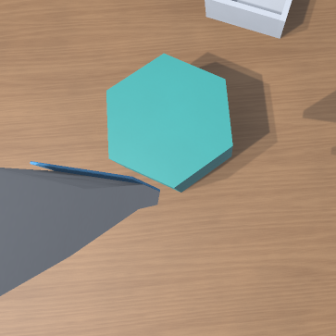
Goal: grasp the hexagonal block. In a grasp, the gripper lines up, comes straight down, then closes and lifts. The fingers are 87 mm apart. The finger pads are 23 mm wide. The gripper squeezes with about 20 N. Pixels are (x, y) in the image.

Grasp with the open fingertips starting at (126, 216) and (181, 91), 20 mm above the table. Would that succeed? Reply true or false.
false
